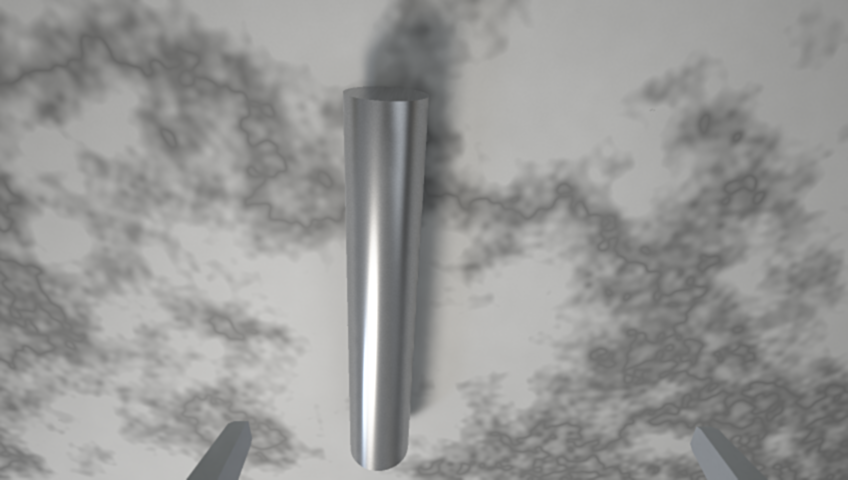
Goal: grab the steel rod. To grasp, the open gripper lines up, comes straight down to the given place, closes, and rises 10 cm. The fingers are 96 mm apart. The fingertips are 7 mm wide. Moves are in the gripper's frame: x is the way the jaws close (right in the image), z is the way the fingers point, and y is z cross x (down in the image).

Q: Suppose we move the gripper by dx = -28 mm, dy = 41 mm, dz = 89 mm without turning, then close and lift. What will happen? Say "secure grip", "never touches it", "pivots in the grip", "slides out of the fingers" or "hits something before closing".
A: slides out of the fingers
